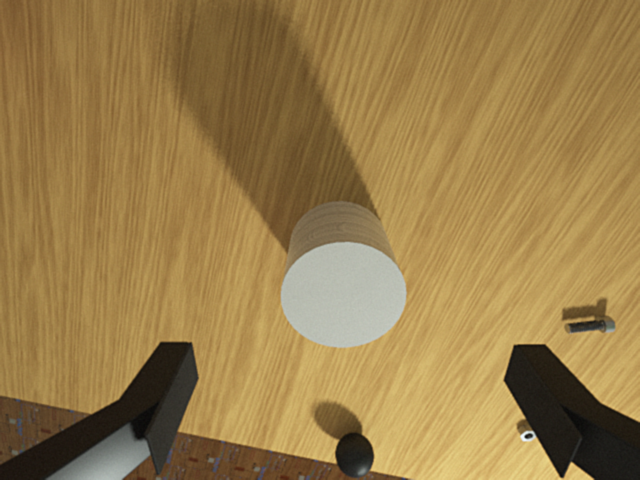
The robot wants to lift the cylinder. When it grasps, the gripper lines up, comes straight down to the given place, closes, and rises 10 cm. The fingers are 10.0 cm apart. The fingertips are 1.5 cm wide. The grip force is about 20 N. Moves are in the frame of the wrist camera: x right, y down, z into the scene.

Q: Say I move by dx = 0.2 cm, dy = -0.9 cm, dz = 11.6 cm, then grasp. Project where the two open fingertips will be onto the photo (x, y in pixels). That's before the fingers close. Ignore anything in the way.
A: (261, 285) and (417, 286)

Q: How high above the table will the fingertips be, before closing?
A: 3.3 cm

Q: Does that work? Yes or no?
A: Yes

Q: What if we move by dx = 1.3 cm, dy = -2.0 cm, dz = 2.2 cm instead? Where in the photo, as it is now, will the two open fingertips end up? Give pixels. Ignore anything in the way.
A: (250, 289) and (513, 291)

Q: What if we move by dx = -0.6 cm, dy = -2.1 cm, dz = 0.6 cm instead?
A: (183, 293) and (479, 294)

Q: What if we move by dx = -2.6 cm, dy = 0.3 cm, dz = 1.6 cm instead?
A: (139, 353) and (414, 355)

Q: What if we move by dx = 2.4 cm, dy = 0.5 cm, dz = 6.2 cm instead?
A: (287, 328) and (491, 329)
